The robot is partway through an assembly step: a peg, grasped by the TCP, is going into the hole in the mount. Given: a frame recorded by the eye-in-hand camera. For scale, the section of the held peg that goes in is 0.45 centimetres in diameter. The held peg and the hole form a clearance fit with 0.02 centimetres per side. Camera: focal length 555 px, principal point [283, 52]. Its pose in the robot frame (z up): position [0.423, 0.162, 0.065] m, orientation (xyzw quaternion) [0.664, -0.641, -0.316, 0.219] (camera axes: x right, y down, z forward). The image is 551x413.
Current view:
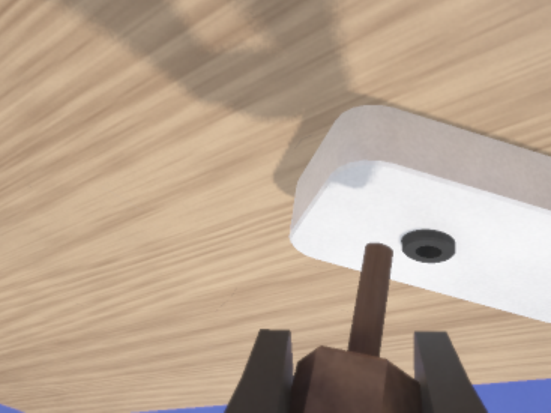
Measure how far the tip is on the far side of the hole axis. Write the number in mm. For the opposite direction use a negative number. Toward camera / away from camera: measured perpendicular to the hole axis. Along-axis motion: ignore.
-17

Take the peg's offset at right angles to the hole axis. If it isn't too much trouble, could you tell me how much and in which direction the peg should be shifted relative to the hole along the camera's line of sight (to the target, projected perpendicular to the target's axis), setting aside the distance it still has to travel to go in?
17 mm away from the camera

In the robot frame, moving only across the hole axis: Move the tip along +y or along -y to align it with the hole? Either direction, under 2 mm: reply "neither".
-y

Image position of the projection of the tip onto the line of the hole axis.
[430, 298]

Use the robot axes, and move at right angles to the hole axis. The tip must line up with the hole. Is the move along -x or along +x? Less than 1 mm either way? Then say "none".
-x

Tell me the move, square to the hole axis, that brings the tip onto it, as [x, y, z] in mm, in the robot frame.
[-15.6, -10.5, 0.0]

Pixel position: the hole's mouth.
[428, 252]

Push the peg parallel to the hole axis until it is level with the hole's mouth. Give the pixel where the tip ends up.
[380, 201]

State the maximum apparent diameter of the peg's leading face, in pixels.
29 px

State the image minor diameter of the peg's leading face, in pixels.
13 px

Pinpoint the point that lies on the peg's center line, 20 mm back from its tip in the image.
[357, 389]

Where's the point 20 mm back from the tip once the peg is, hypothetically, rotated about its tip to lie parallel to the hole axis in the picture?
[376, 392]

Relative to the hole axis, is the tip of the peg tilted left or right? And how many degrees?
Right, 7 degrees

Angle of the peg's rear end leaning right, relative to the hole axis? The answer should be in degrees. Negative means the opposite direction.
-7

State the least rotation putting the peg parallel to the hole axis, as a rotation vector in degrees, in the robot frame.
[7, 1, 0]

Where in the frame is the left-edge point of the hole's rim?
[415, 251]

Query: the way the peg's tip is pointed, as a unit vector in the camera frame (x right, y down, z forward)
[0.26, -0.69, 0.68]

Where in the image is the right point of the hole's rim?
[441, 252]

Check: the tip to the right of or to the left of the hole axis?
Left

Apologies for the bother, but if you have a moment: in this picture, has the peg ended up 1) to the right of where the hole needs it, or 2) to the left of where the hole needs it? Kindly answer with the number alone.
2

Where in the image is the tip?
[379, 249]

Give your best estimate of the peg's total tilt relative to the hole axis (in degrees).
7 degrees
